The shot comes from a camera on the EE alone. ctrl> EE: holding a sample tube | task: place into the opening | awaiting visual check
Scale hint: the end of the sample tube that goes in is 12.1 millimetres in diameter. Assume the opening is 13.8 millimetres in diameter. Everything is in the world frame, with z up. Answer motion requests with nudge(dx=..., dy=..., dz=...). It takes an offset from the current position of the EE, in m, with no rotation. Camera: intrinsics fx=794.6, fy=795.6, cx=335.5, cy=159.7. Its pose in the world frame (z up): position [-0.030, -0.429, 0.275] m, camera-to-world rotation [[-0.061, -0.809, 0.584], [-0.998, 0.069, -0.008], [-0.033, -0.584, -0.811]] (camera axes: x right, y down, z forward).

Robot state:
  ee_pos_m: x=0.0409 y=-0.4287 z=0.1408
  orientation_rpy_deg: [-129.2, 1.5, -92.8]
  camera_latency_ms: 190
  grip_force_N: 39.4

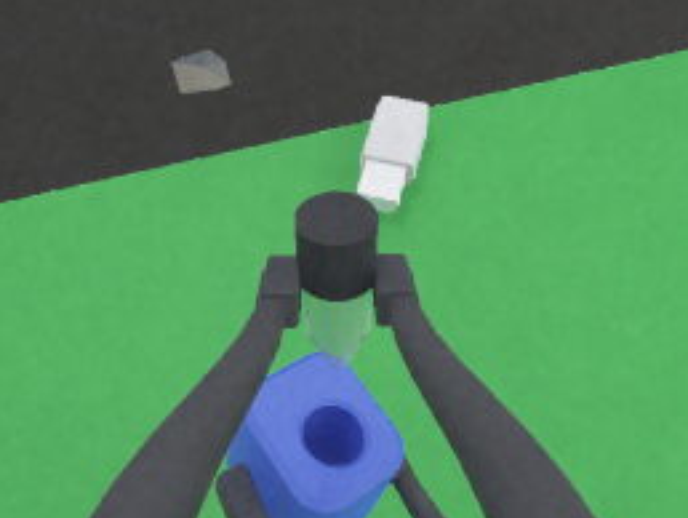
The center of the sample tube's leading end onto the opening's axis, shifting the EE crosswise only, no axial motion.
nudge(dx=-0.0051, dy=-0.0033, dz=-0.0001)
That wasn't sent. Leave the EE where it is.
nudge(dx=0.0000, dy=0.0000, dz=0.0000)
